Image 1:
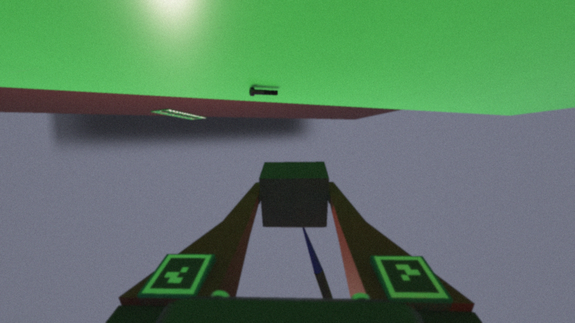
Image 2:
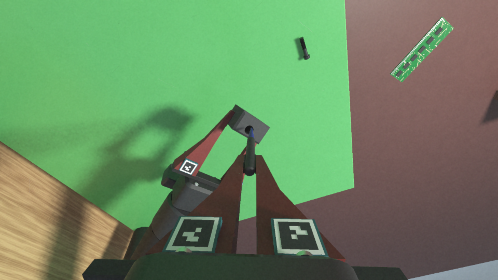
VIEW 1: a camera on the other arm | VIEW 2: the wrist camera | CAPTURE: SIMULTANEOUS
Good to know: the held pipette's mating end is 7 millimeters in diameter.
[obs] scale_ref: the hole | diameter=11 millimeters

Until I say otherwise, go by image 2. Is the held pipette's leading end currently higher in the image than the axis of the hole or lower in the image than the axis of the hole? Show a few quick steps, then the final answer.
Tip at (251, 128), hole at (249, 130)
Gap along the axis ≈ 8.5 mm
Pushed straight in, it lands at (248, 126)
Its miss has a component of 4.0 px up in the image
Scale that way ≈ 0.82 px/mm
Offset = 4.0 / 0.82 = 4.9 mm
Final answer: Higher
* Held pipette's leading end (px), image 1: (303, 227)
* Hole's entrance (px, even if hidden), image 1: (298, 220)
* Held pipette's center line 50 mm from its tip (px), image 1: (323, 286)
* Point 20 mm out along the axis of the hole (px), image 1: (299, 243)
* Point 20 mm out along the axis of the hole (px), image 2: (255, 135)
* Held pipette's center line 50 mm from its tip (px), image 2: (250, 145)
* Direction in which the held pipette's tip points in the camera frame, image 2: [0.03, -0.36, 0.93]
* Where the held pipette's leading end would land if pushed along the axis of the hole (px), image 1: (303, 217)
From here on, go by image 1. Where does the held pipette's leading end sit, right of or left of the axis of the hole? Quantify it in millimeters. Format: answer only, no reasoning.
Right, 3.0 mm
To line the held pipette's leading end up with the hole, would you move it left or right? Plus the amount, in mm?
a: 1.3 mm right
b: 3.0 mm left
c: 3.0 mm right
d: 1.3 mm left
b
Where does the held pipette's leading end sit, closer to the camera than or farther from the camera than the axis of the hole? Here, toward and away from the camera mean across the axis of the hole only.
Farther
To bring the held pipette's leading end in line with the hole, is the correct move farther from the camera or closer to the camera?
Closer
